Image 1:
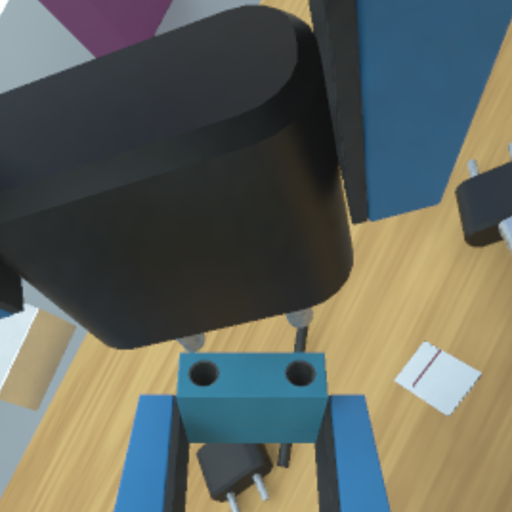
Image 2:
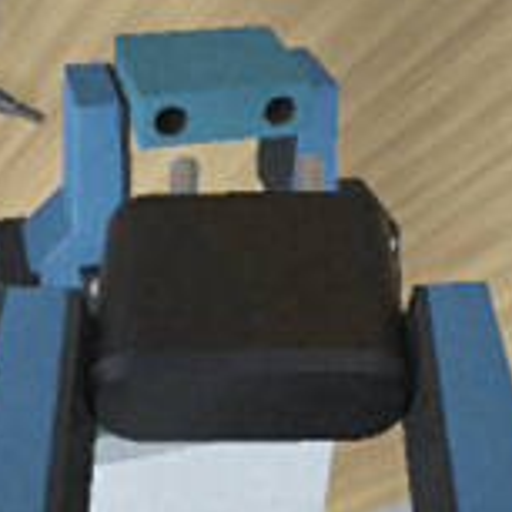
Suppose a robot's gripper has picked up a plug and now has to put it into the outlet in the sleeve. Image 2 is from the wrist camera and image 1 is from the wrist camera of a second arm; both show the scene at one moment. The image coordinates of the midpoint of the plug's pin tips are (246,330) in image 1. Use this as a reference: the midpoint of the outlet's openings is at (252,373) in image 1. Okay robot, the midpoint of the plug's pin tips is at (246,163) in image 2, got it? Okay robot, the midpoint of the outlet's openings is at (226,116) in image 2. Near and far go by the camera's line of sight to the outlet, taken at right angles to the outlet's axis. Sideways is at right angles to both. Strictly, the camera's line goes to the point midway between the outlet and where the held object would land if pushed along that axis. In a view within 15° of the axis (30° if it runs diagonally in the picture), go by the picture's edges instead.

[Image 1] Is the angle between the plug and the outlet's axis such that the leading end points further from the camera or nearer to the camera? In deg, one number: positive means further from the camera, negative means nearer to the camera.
7
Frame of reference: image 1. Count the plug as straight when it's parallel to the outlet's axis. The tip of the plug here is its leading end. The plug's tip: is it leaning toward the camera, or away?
away
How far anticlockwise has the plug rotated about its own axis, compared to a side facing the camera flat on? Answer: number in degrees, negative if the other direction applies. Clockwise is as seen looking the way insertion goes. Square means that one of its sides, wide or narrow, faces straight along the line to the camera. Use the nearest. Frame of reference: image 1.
-22
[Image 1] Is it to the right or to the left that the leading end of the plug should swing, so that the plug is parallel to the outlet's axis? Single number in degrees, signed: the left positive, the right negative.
16
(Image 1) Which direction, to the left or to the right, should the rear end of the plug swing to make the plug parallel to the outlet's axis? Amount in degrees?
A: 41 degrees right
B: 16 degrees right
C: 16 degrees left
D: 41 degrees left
B
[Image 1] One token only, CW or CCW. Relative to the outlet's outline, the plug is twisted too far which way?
CCW
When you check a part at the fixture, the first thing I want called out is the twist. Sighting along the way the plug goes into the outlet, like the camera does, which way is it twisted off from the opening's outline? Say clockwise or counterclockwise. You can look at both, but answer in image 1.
counterclockwise
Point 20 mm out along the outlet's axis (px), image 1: (252,312)
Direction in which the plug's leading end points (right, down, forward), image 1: [0.27, 0.37, 0.89]
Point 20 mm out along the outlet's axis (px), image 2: (262,180)
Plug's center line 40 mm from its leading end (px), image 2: (248,367)
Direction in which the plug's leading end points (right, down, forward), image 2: [0.00, -0.68, 0.73]
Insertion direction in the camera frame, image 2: [-0.29, -0.59, 0.76]
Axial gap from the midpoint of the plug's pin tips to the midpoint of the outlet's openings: 14.9 mm
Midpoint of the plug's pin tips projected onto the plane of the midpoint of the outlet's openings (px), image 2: (221,116)
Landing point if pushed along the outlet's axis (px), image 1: (247,373)
